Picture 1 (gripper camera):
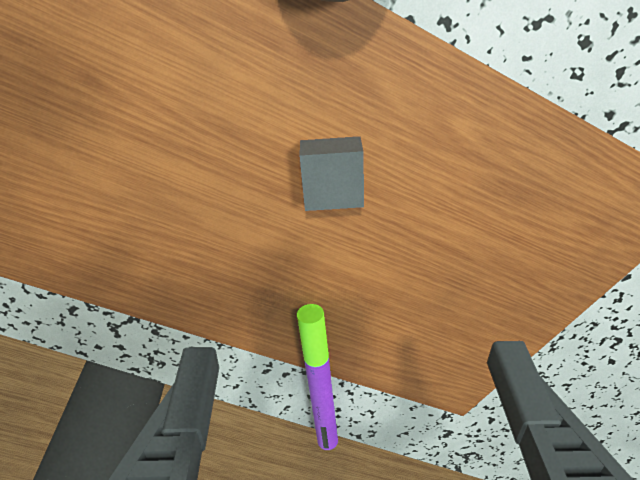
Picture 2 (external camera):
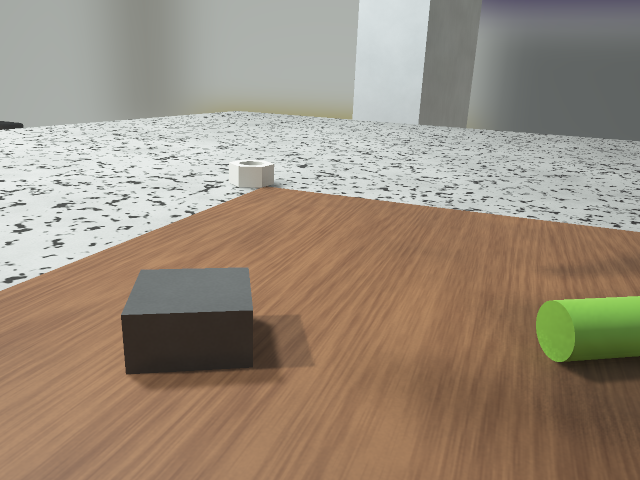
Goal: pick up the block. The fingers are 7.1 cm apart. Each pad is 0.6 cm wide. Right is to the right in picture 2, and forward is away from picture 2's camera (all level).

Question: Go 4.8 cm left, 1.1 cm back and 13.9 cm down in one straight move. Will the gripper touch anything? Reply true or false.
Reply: true
